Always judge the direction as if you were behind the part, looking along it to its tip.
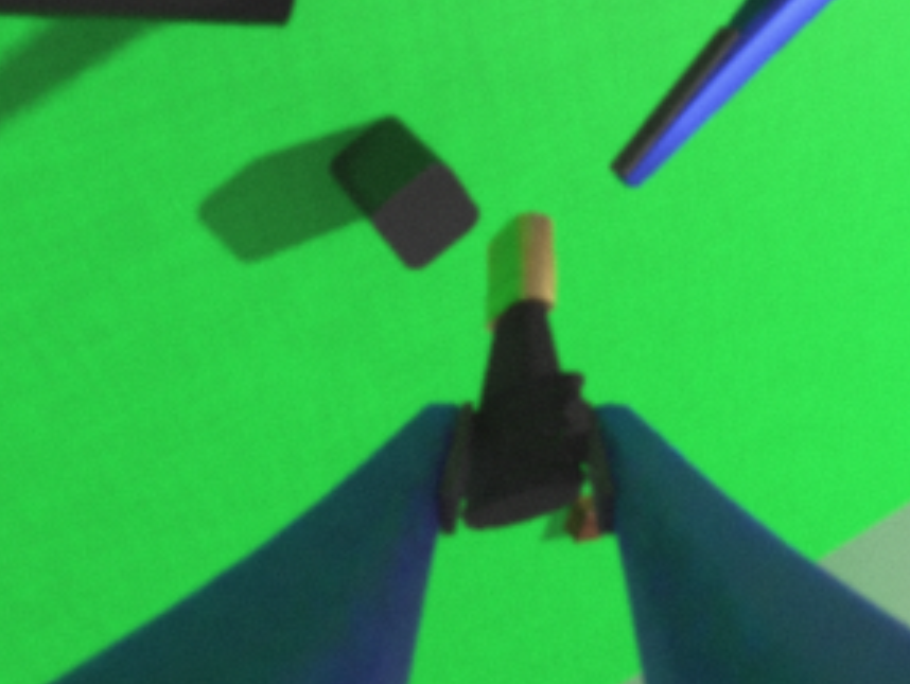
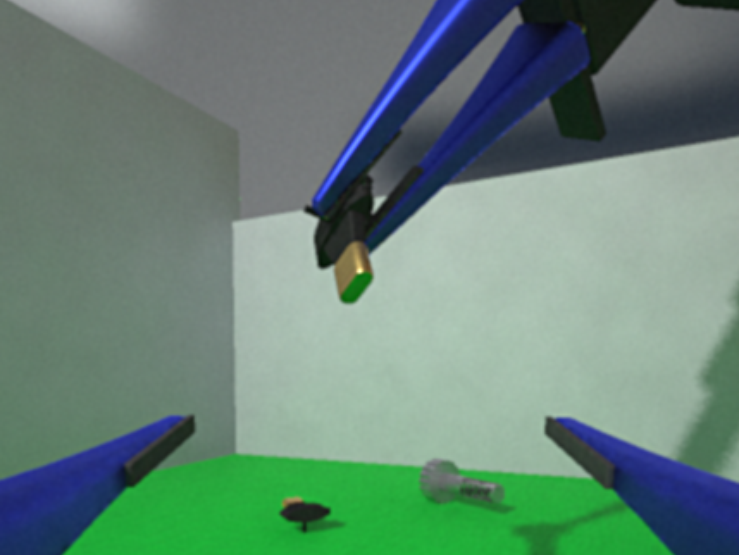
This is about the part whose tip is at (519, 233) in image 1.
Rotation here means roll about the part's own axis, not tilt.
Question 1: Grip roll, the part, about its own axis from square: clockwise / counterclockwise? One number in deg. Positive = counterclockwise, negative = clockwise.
-26
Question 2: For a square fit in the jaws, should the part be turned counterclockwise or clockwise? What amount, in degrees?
Counterclockwise, 26 degrees
